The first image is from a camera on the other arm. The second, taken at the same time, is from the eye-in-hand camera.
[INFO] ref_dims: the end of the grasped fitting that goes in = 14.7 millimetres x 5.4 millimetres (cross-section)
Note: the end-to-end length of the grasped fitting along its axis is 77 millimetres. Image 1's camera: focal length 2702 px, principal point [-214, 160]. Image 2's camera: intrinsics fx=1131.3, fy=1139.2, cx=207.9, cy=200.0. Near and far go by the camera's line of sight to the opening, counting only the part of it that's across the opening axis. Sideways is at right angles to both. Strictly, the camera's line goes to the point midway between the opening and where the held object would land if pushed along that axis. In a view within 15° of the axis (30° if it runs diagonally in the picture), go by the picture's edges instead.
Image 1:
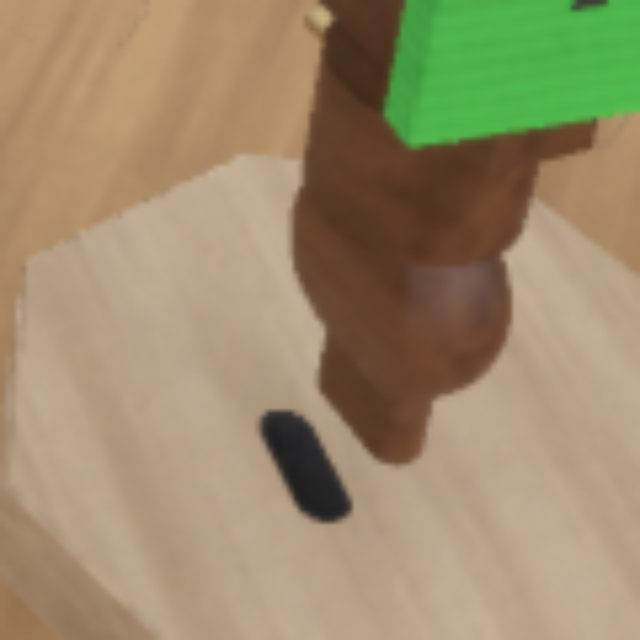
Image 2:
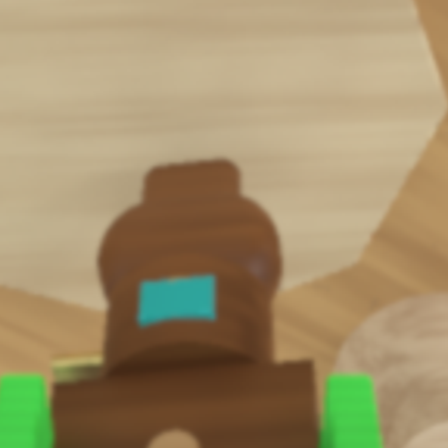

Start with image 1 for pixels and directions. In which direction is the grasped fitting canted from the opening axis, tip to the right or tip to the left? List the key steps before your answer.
Tip at [368, 417]
30 mm back along its center line: [415, 178]
If it were straight, that would be at [443, 192]
The difference has a component of 29.9 px to the left
At about 11.27 px/mm, that's 29.9 / 11.27 = 2.7 mm
Its tail end leans asin(2.7 / 30) = 5° that way, so its tip points to the right
Answer: Right

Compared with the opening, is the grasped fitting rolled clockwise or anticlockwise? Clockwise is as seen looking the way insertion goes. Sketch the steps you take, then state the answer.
Across its tip, its midline runs from [345, 424] to [390, 410]
Matched to the opening, that would run from [344, 421] to [392, 413]
So it's rolled about 7° anticlockwise
Answer: Anticlockwise

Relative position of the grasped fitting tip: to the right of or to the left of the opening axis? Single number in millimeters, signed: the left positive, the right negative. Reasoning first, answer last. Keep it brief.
Tip at [368, 417], opening at [304, 465]
Gap along the axis ≈ 5.3 mm
Pushed straight in, it lands at [356, 453]
Its miss has a component of 46.0 px to the right
Scale that way ≈ 10.34 px/mm
Offset = 46.0 / 10.34 = 4.4 mm
Answer: -4.4

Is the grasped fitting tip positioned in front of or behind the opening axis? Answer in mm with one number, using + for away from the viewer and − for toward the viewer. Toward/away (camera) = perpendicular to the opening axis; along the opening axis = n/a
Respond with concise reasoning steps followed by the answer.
Image 1: tip at [368, 417], opening at [304, 465]
Image 2: tip at [191, 175], opening at [193, 186]
Let g be the gap along the axis, d the offset away from image 1's camera, and s the offset to the right in image 1
s ≈ 4.4 mm
In image 1 it looks 6.4 mm out along the axis: 0.7 g + 0.71 d - 0.01 s = 6.4
In image 2 it looks -1.7 mm out along the axis: 0.58 g - 0.52 d - 0.62 s = -1.7
Solving: g = 5.3 mm, d = 3.9 mm
Answer: +3.9

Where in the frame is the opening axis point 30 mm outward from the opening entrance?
[373, 245]

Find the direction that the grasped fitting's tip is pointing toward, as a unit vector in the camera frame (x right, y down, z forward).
[-0.01, 0.79, 0.62]

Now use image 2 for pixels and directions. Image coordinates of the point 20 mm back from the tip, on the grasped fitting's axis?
[190, 266]

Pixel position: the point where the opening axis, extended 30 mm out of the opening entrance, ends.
[207, 315]

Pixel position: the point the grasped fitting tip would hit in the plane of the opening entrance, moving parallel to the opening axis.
[189, 155]
